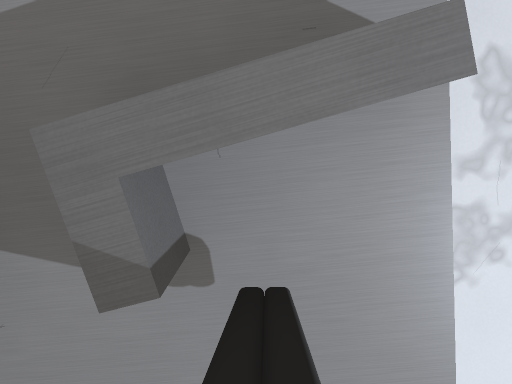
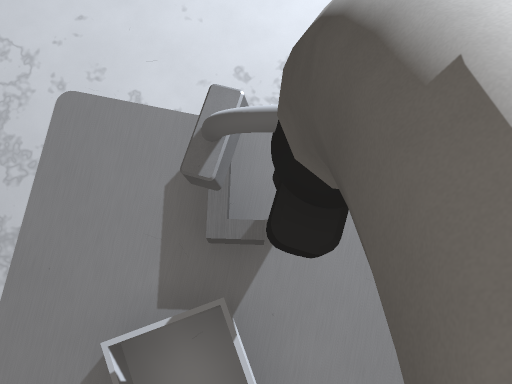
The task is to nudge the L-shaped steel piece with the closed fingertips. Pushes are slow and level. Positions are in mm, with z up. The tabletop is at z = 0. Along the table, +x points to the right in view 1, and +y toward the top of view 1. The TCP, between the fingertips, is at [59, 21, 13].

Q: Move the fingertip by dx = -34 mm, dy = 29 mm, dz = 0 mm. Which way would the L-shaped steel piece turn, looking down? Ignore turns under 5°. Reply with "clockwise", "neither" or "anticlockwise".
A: clockwise

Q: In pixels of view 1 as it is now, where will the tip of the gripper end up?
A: [138, 207]

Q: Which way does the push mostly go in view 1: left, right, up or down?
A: left

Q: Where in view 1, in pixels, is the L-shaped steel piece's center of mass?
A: [220, 136]

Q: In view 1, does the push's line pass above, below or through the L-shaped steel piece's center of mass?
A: Below it

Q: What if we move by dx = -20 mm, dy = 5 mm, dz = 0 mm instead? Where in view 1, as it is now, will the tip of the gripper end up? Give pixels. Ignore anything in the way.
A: [192, 290]
